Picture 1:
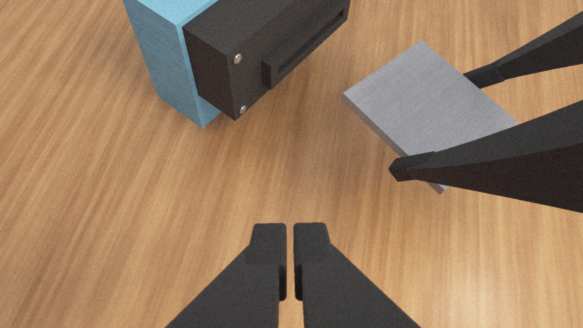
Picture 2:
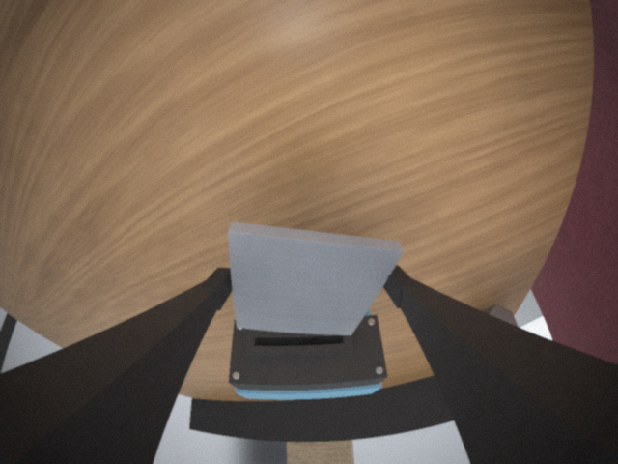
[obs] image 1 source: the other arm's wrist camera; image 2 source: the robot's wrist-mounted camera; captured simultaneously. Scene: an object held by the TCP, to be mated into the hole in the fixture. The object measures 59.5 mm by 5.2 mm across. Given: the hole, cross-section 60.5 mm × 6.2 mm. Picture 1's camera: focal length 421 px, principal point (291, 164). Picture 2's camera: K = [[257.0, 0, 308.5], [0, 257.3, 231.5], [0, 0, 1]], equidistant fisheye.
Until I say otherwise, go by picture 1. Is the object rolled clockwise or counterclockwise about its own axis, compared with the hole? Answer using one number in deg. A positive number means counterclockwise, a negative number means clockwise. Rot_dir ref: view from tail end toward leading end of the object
-1.5
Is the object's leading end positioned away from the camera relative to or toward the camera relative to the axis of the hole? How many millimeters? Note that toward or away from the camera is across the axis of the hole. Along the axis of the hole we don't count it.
toward, 5.6 mm
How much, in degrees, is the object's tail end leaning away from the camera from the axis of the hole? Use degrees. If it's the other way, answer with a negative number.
-3.1
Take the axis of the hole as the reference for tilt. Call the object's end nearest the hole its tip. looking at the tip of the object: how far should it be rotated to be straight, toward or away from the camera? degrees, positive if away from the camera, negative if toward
-3.1°
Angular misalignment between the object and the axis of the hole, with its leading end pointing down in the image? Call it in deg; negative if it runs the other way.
-11.1
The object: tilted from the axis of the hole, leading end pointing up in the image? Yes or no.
yes
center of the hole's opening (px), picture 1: (312, 40)
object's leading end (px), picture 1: (382, 68)
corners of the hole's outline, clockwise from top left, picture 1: (278, 68), (344, 8), (342, 17), (278, 76)
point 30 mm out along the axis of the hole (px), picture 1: (357, 67)
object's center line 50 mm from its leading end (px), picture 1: (457, 135)
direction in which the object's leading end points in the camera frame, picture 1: [-0.65, -0.70, 0.28]
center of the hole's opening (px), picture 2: (298, 341)
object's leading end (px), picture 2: (295, 328)
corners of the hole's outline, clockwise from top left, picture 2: (254, 337), (342, 334), (343, 343), (254, 345)
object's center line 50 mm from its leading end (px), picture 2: (312, 266)
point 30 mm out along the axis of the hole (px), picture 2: (296, 324)
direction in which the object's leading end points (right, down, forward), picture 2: [-0.17, 0.74, 0.65]
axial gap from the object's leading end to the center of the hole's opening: 43.5 mm
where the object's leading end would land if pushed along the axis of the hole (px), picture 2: (298, 352)
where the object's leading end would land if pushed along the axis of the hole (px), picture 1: (314, 29)
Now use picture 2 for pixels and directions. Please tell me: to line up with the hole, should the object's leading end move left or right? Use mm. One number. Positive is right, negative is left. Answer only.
1.3
